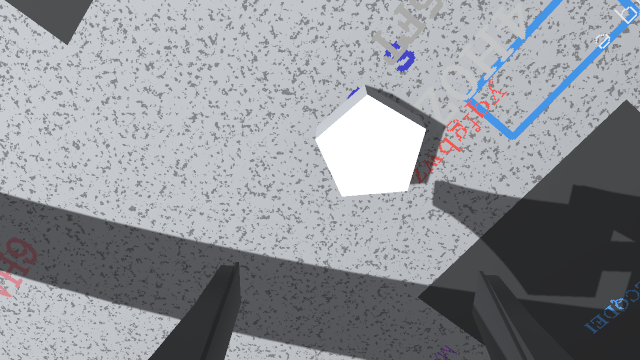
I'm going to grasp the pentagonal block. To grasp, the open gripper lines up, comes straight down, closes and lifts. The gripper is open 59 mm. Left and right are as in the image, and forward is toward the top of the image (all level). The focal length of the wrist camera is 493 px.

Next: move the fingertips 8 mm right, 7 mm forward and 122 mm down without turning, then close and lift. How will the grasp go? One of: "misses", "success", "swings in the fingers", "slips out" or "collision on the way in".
success

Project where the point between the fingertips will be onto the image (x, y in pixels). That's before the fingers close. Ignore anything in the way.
(365, 126)

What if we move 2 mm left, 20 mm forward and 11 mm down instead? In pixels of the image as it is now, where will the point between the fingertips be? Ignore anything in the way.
(351, 196)

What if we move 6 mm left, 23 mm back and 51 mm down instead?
(333, 259)

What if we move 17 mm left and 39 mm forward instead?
(286, 136)

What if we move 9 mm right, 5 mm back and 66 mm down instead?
(375, 198)

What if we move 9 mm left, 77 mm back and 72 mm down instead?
(326, 340)

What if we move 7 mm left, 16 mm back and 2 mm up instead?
(328, 342)

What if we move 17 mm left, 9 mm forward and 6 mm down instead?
(289, 243)

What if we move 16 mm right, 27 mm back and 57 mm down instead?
(392, 263)
